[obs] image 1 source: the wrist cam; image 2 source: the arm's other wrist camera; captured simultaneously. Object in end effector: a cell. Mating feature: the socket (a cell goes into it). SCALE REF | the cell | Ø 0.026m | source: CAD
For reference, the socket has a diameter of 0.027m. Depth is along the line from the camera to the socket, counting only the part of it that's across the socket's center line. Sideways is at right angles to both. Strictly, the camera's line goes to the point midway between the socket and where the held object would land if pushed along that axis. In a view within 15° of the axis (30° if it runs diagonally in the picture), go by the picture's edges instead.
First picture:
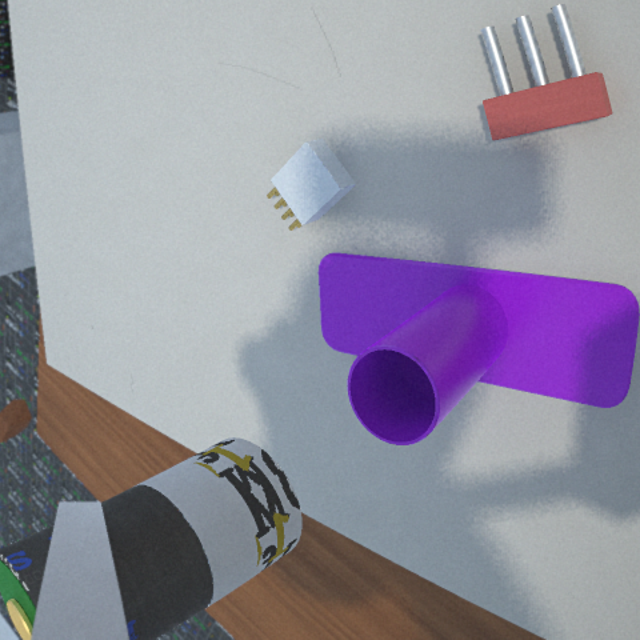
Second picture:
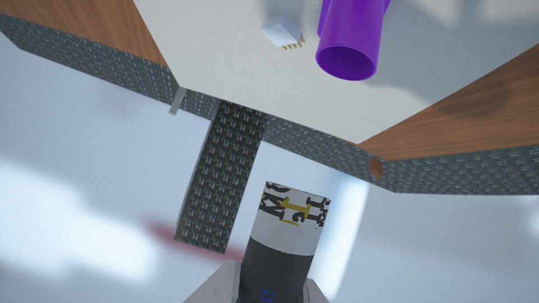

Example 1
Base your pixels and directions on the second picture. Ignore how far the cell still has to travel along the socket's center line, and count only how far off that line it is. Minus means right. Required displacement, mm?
-5.5 mm
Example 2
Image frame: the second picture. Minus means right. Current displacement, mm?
5.5 mm
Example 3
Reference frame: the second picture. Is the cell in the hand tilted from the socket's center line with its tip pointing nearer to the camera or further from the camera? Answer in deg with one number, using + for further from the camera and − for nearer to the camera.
-5
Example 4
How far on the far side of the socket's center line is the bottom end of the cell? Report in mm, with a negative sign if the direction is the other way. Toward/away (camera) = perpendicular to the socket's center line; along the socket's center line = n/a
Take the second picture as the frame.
-3.9
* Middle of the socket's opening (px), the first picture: [391, 397]
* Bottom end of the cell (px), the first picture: [254, 496]
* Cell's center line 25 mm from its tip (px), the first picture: [151, 557]
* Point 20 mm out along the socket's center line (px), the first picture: [353, 429]
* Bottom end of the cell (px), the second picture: [298, 190]
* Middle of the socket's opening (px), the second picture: [345, 64]
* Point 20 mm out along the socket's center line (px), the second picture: [337, 101]
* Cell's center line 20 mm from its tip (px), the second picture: [283, 239]
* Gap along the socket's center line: 61.5 mm
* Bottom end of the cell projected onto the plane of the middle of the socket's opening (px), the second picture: [335, 56]
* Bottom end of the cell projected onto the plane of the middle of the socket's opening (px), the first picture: [403, 380]
